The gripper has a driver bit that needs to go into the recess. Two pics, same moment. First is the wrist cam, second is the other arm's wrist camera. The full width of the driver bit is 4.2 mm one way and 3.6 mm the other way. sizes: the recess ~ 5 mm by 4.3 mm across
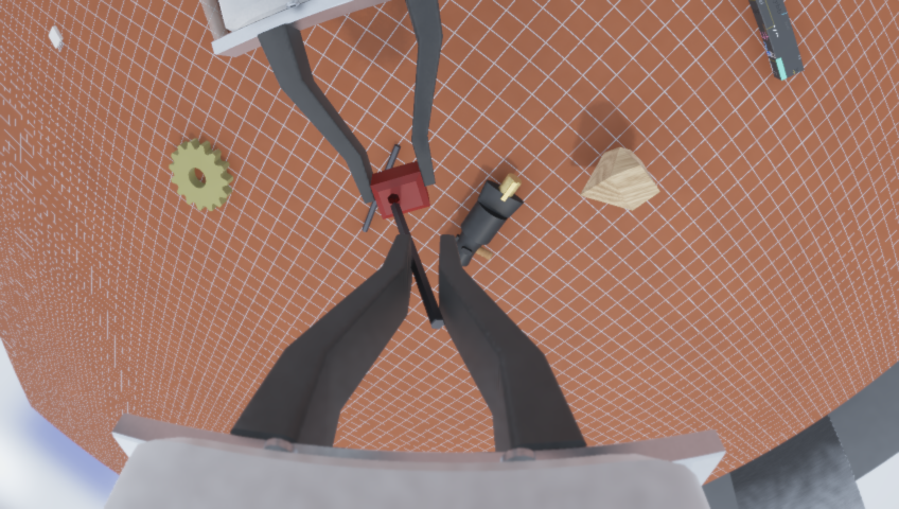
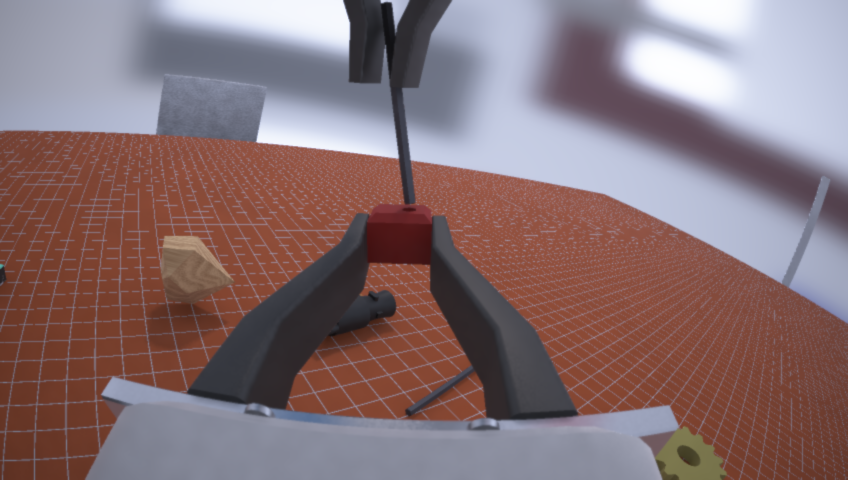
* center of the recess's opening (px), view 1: x=393, y=198
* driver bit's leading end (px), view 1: x=395, y=206
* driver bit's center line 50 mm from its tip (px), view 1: x=423, y=285
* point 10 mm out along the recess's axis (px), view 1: x=393, y=209
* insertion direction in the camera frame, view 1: [-0.11, -0.52, 0.85]
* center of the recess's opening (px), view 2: x=409, y=209
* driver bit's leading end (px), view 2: x=410, y=203
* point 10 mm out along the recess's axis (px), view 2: x=410, y=178
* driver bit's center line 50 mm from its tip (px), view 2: x=392, y=51
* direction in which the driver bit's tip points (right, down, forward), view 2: [0.11, 0.96, 0.25]
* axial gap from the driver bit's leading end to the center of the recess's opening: 1.3 mm
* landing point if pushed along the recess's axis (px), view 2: x=410, y=207
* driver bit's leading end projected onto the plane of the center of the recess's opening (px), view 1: x=395, y=205

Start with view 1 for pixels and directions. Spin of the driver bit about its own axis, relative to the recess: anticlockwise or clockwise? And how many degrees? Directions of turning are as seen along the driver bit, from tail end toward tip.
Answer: 0 degrees

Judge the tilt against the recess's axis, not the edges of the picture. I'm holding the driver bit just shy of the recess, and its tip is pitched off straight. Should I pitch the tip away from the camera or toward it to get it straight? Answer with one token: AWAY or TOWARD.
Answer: AWAY

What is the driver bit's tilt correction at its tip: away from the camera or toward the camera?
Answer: The tip needs 3° away from the camera.

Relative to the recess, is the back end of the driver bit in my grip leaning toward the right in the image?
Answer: Yes

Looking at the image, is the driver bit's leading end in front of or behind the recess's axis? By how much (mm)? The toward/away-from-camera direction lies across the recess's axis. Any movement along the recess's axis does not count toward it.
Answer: behind, 2.8 mm

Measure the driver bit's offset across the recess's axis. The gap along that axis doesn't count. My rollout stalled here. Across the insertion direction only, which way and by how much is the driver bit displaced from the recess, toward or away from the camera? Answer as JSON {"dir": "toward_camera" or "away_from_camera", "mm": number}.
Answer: {"dir": "away_from_camera", "mm": 2.8}
